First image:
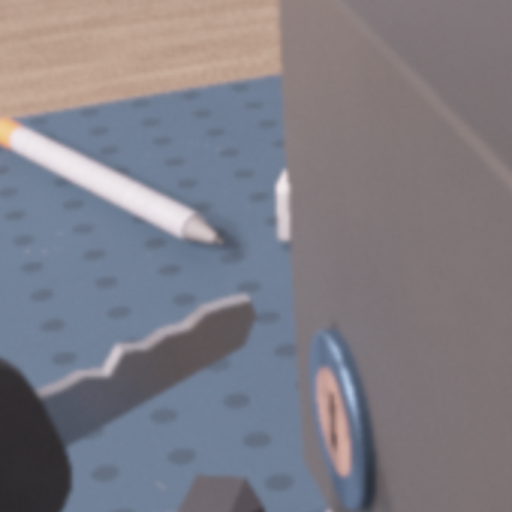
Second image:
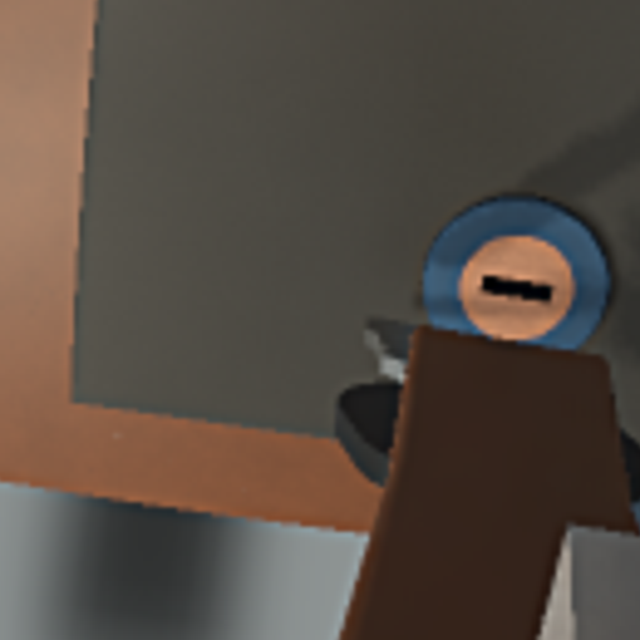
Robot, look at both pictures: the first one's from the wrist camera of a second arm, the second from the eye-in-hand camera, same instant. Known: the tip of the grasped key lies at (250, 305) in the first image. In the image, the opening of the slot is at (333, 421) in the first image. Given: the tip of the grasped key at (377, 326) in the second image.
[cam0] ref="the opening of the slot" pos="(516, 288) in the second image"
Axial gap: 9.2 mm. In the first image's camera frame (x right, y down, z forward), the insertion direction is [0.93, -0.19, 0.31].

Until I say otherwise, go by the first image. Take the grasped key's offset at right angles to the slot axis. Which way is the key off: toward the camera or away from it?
Toward the camera, 6 mm.

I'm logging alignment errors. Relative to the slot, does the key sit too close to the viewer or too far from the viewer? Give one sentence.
It sits too close to the viewer.

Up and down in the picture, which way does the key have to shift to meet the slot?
Down

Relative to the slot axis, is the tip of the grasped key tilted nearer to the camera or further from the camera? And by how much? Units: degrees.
Further, 2°
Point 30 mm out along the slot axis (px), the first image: (112, 466)
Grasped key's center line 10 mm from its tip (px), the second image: (398, 347)
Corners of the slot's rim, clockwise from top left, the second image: (483, 274), (553, 285), (550, 303), (479, 292)
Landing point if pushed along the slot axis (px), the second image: (379, 297)
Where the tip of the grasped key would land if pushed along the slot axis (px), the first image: (319, 292)
